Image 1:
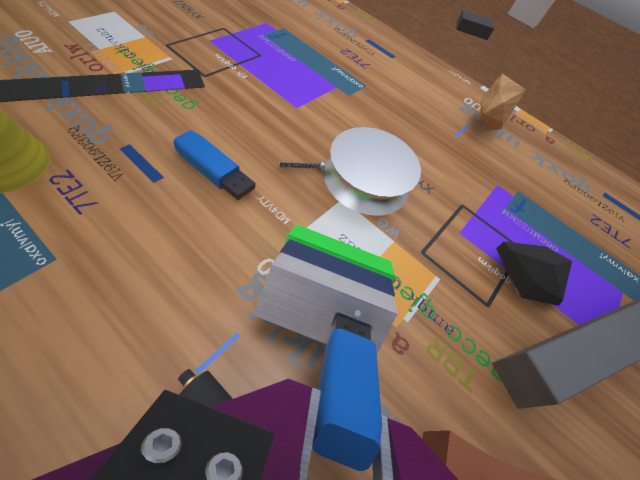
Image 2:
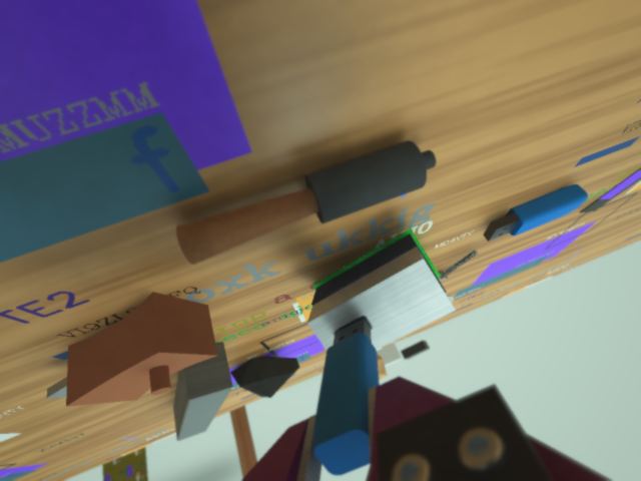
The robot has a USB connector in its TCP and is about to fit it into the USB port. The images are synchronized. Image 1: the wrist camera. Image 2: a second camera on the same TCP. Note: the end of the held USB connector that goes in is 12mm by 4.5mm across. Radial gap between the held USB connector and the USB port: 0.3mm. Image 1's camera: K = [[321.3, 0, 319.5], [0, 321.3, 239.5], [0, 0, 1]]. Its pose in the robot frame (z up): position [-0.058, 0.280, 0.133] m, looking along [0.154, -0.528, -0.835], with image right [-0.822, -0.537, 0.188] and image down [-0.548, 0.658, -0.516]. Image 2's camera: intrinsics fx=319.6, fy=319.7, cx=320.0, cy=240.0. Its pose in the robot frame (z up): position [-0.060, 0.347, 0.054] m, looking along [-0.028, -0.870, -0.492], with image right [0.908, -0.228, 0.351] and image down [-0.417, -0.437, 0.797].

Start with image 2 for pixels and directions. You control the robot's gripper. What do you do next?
It's lined up and straight, so push it straight in.
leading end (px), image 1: (351, 326)
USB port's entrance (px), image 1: (351, 326)
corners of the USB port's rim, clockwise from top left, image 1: (337, 313), (371, 326), (366, 338), (331, 325)
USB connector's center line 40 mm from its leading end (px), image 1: (346, 421)
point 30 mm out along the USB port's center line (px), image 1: (348, 388)
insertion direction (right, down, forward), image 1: [0.12, -0.27, 0.96]
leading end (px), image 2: (352, 330)
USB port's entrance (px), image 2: (352, 330)
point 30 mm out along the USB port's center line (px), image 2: (349, 393)
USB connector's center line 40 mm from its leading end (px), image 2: (347, 426)
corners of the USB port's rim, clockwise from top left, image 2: (333, 332), (364, 316), (372, 327), (341, 343)
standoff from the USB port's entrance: 0 mm
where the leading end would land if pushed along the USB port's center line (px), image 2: (352, 330)
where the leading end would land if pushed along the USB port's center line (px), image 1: (351, 326)
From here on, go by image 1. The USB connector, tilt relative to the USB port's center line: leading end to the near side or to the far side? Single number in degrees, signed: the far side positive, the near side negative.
0.0
